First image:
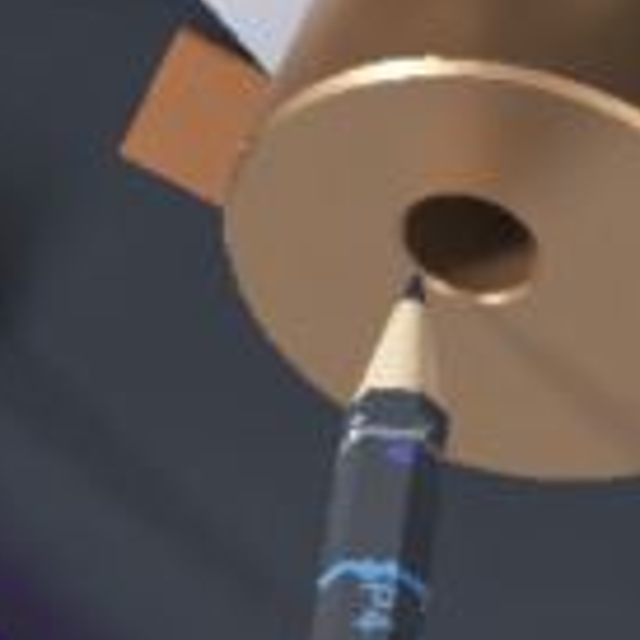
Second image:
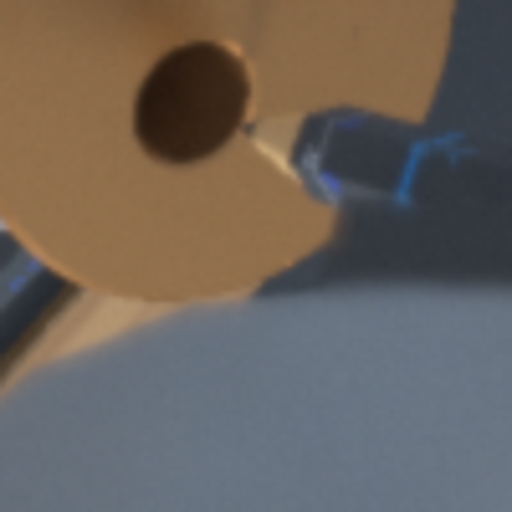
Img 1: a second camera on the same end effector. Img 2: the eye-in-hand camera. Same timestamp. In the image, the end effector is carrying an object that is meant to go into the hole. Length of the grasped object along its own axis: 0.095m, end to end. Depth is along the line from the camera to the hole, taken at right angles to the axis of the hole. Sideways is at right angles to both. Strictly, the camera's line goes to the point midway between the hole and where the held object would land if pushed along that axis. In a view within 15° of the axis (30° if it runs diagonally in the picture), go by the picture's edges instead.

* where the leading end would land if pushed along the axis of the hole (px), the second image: [235, 120]
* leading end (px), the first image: [416, 276]
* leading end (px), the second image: [245, 128]
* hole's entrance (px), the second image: [195, 104]
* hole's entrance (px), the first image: [468, 249]
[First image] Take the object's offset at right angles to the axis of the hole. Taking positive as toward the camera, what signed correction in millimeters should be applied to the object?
+3.2 mm
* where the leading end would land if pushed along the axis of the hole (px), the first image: [422, 260]
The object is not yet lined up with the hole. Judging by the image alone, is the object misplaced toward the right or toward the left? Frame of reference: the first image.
Toward the left
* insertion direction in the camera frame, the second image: [-0.62, -0.31, 0.72]
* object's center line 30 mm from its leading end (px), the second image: [455, 188]
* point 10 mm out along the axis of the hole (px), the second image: [252, 147]
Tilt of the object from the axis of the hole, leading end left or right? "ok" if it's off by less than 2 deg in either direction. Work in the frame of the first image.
left
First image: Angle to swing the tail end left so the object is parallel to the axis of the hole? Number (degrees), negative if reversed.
+10.6
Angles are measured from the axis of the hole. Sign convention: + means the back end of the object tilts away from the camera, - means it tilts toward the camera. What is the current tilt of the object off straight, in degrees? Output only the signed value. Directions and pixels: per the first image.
+6.5
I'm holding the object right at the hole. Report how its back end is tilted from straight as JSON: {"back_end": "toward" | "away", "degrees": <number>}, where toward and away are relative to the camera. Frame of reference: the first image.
{"back_end": "away", "degrees": 6.5}
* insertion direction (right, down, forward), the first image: [0.29, -0.79, 0.54]
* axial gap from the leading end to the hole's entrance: 1.9 mm
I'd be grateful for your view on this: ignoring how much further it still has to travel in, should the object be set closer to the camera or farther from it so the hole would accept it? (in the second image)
closer
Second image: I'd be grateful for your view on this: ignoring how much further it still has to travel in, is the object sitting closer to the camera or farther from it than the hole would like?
farther
